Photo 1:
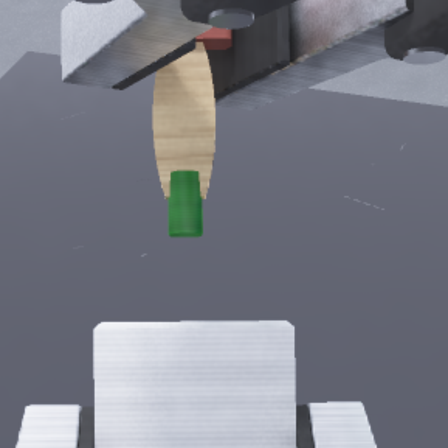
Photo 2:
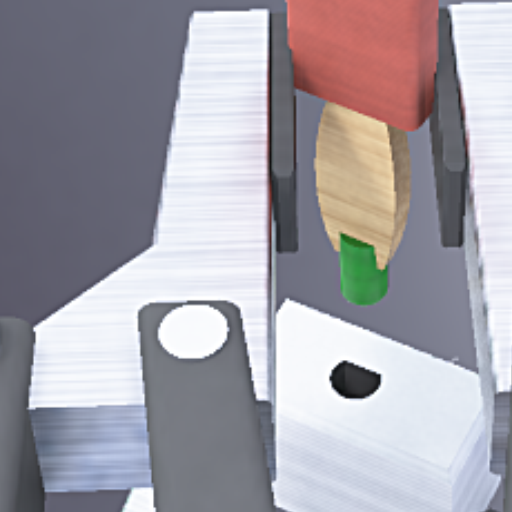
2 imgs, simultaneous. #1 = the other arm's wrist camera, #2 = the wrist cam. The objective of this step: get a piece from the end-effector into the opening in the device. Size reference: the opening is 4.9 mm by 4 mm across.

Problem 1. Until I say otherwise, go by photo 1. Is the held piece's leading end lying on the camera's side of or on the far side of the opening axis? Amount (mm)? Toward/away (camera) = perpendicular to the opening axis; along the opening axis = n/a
Far side, 1 mm
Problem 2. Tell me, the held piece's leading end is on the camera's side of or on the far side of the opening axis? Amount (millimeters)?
Far side, 1 mm
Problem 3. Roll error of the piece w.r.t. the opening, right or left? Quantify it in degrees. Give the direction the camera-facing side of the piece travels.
Left, 3 degrees
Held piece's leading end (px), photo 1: (185, 235)
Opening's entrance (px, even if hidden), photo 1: (184, 326)
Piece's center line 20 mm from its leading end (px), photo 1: (183, 75)
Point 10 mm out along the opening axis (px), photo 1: (183, 244)
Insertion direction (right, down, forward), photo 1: [0.01, 1.00, -0.07]
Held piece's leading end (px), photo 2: (364, 288)
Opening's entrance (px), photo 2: (355, 378)
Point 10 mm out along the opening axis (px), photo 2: (354, 308)
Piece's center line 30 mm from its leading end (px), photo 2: (361, 37)
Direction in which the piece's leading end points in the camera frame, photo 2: [0.01, 0.78, 0.62]
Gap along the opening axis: 11 mm
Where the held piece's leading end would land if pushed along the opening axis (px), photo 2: (365, 368)
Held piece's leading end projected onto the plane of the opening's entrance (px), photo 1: (186, 327)
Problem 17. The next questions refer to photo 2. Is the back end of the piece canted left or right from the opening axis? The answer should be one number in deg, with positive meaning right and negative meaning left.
0
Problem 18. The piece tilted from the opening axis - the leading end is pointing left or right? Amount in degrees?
0 degrees
